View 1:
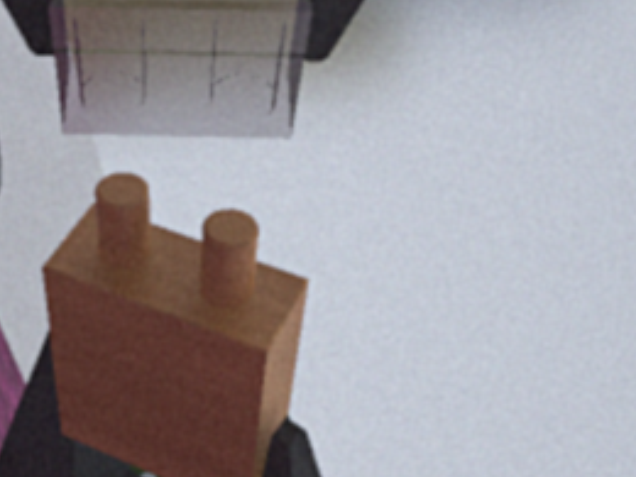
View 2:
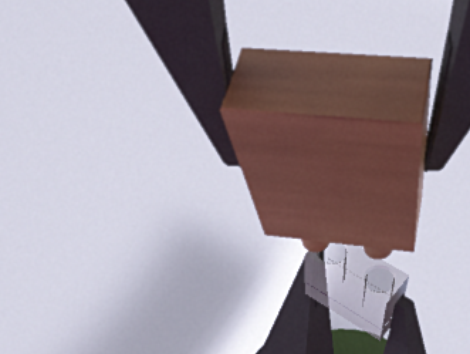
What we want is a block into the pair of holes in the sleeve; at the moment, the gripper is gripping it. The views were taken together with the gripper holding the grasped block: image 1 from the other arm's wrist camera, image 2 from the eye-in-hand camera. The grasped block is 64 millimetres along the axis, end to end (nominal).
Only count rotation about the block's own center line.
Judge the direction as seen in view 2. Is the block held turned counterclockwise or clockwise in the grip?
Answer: clockwise

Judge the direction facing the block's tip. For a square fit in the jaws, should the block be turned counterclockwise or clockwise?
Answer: clockwise
